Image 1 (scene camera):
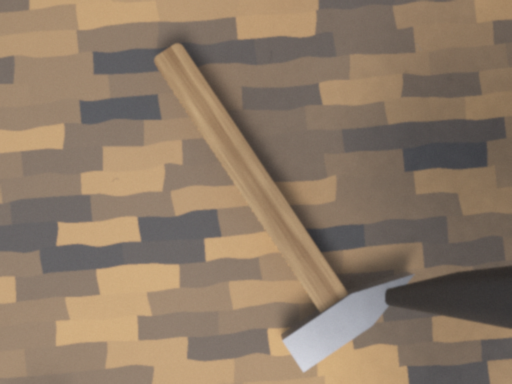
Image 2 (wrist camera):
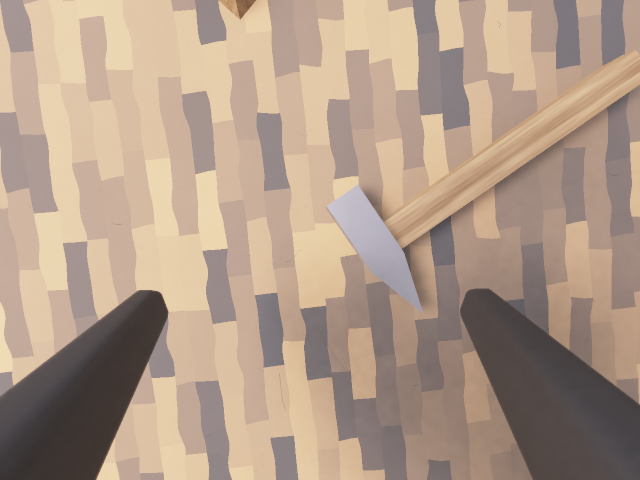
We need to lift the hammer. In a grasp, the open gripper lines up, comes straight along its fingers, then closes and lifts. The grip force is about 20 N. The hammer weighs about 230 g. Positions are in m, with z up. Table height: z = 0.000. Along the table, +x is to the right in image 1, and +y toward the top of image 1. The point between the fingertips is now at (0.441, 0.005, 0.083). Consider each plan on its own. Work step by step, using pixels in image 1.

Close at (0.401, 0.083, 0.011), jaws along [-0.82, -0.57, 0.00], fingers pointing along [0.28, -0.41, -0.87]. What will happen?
Open fingertips: (217, 290) and (366, 187)
Their height above the table: 0.011 m
Way in: clear.
The fingers overlap it by 0.009 m from their tips.
Width at the pads: 0.018 m
Once gripped, the pads press on it head-on.
Weight: about 230 g
Center of mass: (328, 302)
The pads can hold that.
Answer: It's held firmly, and lifts cleanly.

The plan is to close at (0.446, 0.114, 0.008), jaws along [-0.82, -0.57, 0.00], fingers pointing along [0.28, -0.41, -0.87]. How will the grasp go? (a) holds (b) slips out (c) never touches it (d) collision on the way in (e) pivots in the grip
Open fingertips: (298, 234) and (444, 133)
Their height above the table: 0.008 m
Way in: a finger hits the hammer at (286, 221).
Answer: d

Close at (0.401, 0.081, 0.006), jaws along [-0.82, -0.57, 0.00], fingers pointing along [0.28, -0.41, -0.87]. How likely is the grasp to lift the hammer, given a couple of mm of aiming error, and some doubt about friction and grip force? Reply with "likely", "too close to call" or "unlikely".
Open fingertips: (217, 291) and (363, 190)
Their height above the table: 0.006 m
Way in: clear.
The fingers overlap it by 0.015 m from their tips.
Width at the pads: 0.018 m
Once gripped, the pads press on it head-on.
Weight: about 230 g
Center of mass: (328, 302)
The pads can hold that.
Answer: likely

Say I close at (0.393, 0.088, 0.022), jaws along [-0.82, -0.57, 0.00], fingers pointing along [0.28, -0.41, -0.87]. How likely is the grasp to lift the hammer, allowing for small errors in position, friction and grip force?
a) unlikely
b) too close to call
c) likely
Open fingertips: (202, 281) and (355, 175)
Their height above the table: 0.022 m
Way in: clear.
Between the pads: nothing. They close 0.004 m short of it.
Answer: a
